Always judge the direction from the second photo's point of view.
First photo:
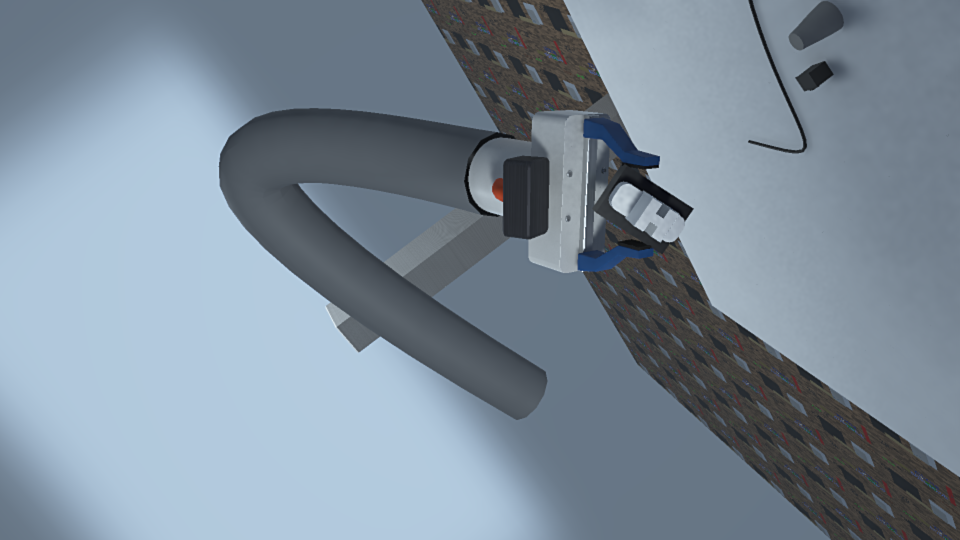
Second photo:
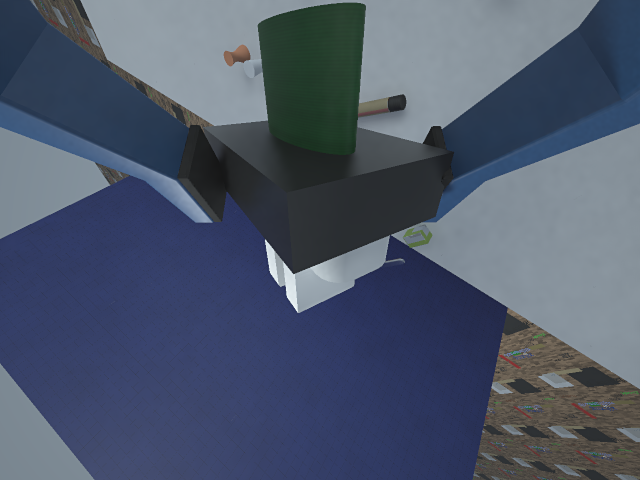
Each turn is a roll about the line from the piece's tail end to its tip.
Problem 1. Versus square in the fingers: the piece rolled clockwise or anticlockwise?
Anticlockwise
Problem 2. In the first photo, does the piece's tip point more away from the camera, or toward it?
Toward
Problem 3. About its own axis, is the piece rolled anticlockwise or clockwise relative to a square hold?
Anticlockwise
